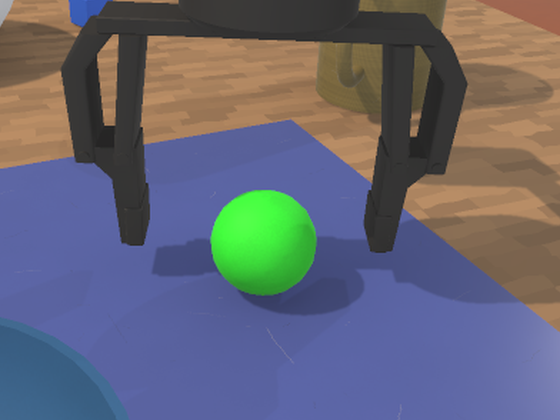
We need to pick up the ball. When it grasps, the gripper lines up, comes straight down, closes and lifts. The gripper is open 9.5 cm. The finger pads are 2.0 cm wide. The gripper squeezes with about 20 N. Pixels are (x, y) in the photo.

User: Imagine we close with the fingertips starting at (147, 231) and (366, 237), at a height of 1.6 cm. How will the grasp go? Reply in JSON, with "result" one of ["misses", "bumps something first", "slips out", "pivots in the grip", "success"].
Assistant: {"result": "success"}
